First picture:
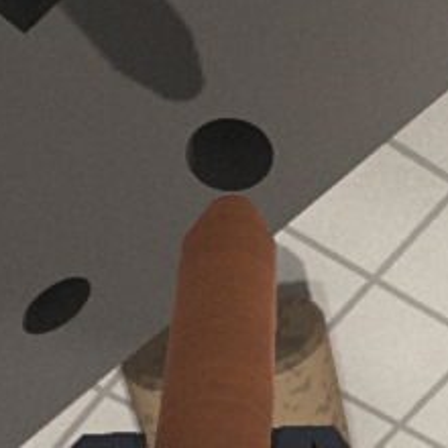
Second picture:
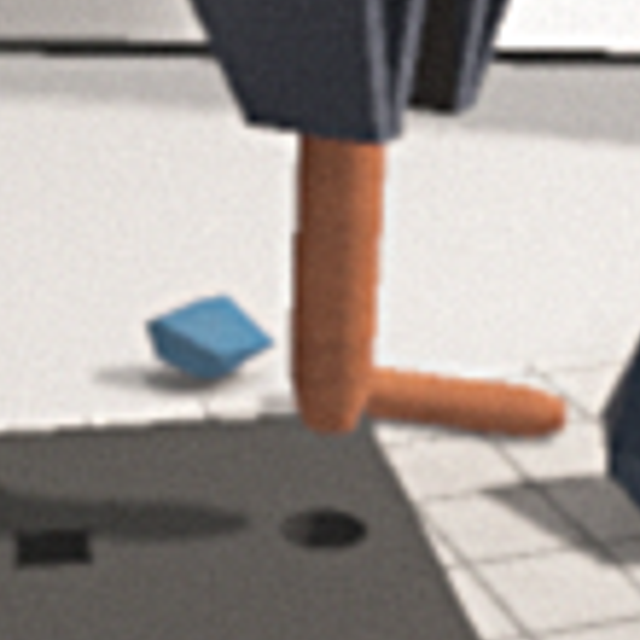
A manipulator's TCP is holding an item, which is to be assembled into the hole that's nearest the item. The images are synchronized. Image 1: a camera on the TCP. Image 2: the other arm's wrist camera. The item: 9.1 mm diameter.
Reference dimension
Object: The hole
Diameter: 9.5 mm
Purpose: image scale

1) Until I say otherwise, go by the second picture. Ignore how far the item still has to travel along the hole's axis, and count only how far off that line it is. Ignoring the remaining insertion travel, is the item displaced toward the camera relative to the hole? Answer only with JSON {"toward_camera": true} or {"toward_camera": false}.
{"toward_camera": false}
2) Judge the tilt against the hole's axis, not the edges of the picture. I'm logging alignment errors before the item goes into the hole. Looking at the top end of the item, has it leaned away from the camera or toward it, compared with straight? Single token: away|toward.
away
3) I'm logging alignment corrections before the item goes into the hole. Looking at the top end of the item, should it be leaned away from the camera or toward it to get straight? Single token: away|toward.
toward
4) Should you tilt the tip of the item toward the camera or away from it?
away
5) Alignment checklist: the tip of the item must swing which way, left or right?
right
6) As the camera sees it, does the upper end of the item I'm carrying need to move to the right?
No
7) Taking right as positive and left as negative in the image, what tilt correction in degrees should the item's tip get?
2°
